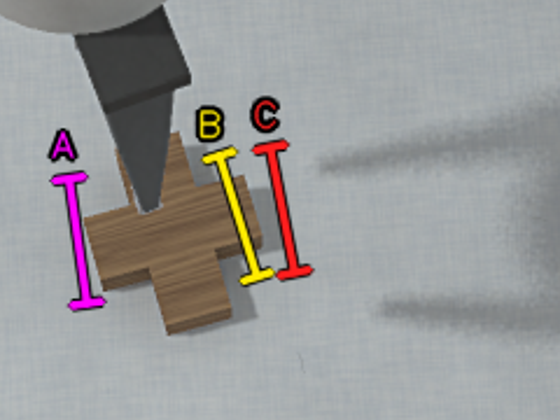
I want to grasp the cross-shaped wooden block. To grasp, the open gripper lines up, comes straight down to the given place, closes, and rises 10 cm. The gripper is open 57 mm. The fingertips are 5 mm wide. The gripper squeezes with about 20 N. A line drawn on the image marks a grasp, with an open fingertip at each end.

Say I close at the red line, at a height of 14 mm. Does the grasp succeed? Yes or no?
No
